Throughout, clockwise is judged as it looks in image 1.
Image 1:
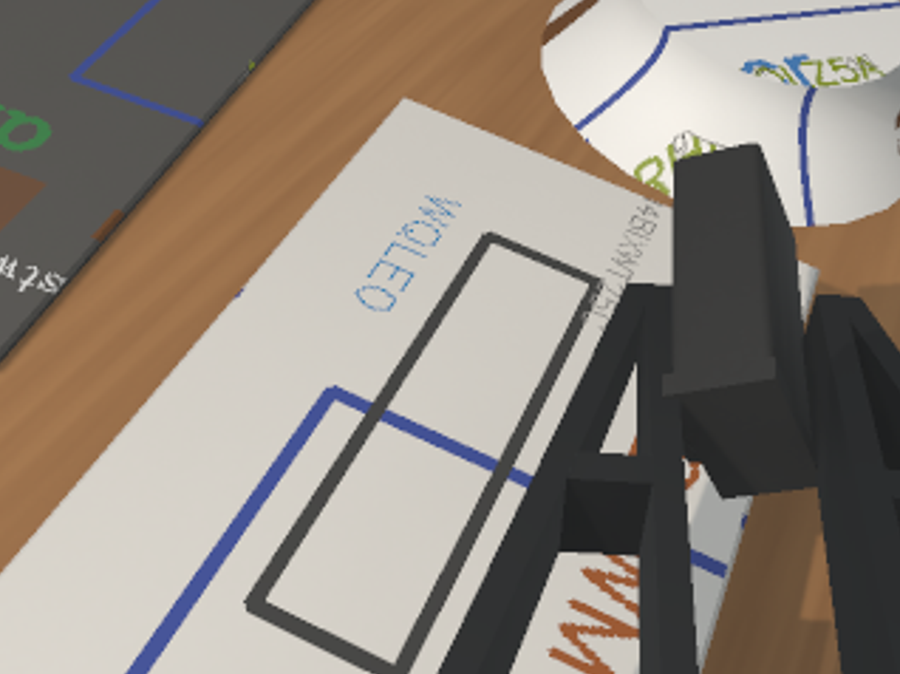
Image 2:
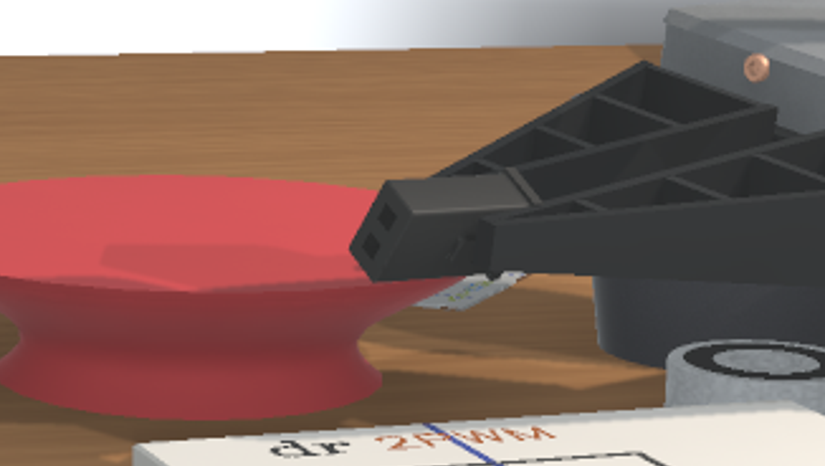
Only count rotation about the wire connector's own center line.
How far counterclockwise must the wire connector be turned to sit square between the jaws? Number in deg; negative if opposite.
-25
